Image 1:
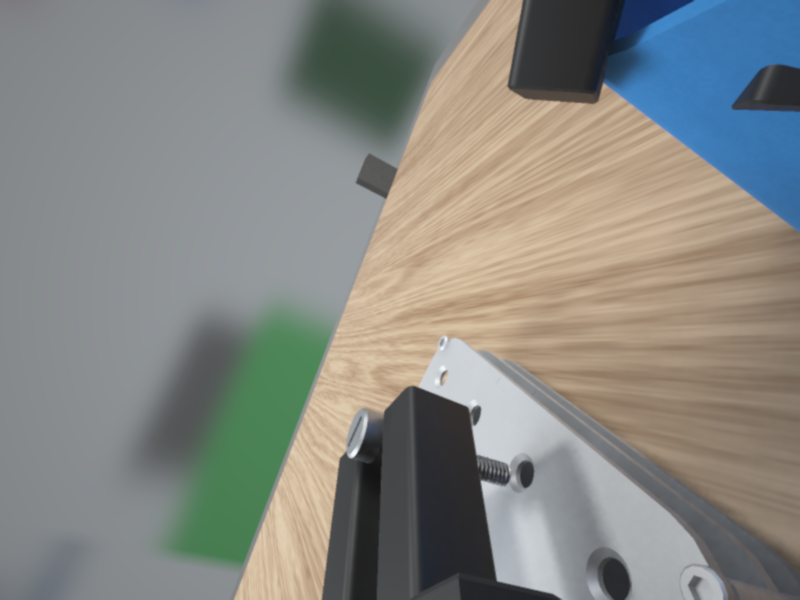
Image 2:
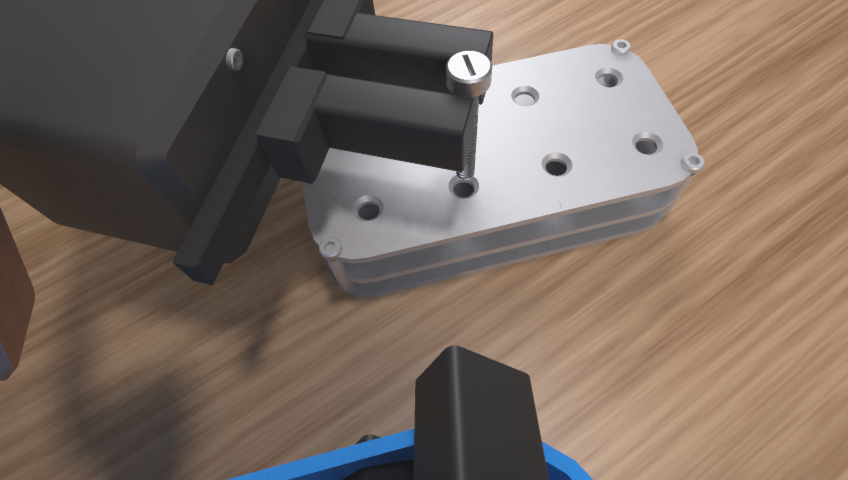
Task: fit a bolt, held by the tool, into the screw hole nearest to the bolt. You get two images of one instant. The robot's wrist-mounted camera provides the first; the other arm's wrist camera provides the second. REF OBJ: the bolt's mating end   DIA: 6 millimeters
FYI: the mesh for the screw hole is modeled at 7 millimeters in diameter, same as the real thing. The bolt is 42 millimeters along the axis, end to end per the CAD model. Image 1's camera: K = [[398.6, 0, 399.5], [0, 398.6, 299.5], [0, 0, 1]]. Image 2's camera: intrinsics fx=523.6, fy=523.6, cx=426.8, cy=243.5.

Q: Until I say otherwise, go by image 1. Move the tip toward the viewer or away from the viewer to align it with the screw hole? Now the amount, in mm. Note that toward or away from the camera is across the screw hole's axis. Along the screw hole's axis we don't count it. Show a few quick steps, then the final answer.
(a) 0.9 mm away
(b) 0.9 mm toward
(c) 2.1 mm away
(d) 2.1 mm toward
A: Image 1: tip at (504, 474), screw hole at (520, 472)
Image 2: tip at (465, 173), screw hole at (463, 185)
Let g be the gap along the axis, d the offset away from image 1's camera, and s the offset downward in image 1
s ≈ 1.7 mm
In image 1 it looks 3.7 mm out along the axis: 0.76 g + 0.65 d - 0.01 s = 3.7
In image 2 it looks 0.4 mm across the axis (right is positive): 0.74 d - 0.67 s = 0.4
Solving: g = 3.1 mm, d = 2.1 mm
Answer: d
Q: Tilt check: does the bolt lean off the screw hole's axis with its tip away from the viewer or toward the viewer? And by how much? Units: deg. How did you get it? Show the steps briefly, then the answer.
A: If it were straight, the bolt would be seen about 51° from end-on
It's seen about 53° from end-on
Its back end leans 53 - 51 = 2° away from the viewer, so its tip points toward the viewer
Answer: 2° toward
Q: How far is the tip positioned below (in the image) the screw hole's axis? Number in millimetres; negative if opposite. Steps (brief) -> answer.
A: Tip at (504, 474), screw hole at (520, 472)
Gap along the axis ≈ 3.1 mm
Pushed straight in, it lands at (514, 477)
Its miss has a component of 7.0 px toward the bottom of the picture
Scale that way ≈ 4.07 px/mm
Offset = 7.0 / 4.07 = 1.7 mm
Answer: 1.7
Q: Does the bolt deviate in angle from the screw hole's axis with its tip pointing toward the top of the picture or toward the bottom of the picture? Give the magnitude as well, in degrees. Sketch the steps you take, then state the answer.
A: Tip at (504, 474)
30 mm back along its center line: (402, 445)
If it were straight, that would be at (404, 443)
The difference has a component of 2.3 px toward the bottom of the picture
At about 4.45 px/mm, that's 2.3 / 4.45 = 0.5 mm
Its back end leans asin(0.5 / 30) = 1° that way, so its tip points toward the top of the picture
Answer: 1° up
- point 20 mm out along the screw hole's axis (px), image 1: (456, 452)
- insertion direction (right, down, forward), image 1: [0.87, 0.38, 0.30]
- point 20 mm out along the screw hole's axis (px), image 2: (464, 145)
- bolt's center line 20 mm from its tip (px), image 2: (466, 128)
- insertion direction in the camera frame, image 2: [0.05, 0.48, 0.87]
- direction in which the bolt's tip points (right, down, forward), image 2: [0.04, 0.51, 0.86]
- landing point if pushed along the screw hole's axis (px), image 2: (465, 179)
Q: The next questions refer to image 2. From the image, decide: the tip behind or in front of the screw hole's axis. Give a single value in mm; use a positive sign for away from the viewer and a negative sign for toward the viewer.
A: 2.7
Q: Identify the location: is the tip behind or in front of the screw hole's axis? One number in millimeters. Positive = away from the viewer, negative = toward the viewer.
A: 2.7
